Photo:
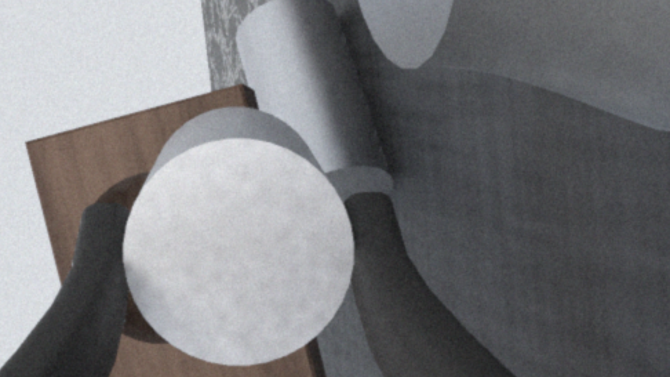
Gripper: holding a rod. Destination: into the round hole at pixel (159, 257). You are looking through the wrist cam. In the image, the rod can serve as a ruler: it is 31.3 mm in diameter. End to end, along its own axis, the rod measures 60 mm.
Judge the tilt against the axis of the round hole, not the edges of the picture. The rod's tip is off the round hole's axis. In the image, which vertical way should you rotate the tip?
Down
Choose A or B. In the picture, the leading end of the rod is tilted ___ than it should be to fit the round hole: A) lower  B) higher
B
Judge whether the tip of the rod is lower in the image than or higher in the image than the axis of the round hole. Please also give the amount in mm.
12.5 mm higher
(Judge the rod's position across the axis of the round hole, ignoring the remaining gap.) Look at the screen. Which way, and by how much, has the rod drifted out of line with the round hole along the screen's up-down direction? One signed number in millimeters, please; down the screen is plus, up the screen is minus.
-12.5 mm
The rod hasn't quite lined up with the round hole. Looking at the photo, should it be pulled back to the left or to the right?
It should be pulled back to the left.
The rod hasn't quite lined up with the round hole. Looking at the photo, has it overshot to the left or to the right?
It has overshot to the right.
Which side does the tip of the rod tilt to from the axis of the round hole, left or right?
left
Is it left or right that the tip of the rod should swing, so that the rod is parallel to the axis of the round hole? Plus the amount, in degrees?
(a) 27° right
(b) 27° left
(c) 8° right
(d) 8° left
c
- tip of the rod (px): [235, 192]
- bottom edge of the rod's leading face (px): [235, 275]
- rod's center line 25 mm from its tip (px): [236, 213]
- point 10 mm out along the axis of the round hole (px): [149, 261]
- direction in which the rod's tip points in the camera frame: [0.01, -0.16, 0.99]
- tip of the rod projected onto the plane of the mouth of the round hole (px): [239, 191]
